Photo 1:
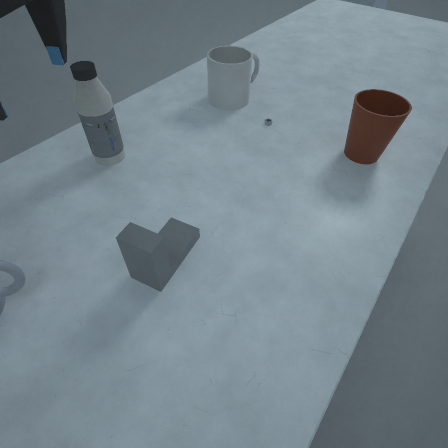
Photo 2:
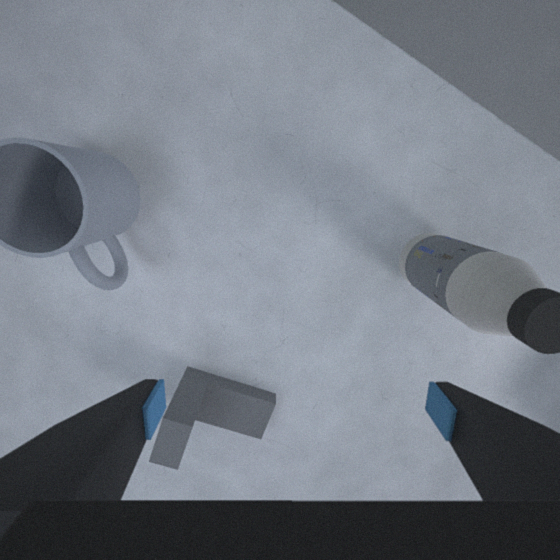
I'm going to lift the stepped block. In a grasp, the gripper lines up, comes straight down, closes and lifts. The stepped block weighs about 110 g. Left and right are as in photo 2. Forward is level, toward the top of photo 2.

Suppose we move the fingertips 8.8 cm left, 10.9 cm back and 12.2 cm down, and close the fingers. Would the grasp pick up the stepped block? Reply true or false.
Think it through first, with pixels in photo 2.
Open fingertips: (115, 422) and (241, 423)
Their height above the table: 5.3 cm
Way in: clear.
The fingers overlap it by 2.2 cm from their tips.
Width at the pads: 2.8 cm
Once gripped, the pads press on it about 5° from head-on.
Weight: about 110 g
Center of mass: (205, 410), 1.8 cm horizontally from the middle of where it's gripped
The pads can hold that.
Answer: true

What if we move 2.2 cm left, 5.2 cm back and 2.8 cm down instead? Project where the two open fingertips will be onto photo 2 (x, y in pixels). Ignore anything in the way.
(148, 451) and (348, 452)

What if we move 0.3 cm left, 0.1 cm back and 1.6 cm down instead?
(170, 374) and (404, 376)

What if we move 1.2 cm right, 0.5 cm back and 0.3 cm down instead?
(198, 400) and (450, 402)

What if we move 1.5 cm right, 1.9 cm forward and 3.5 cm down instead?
(217, 314) and (431, 317)
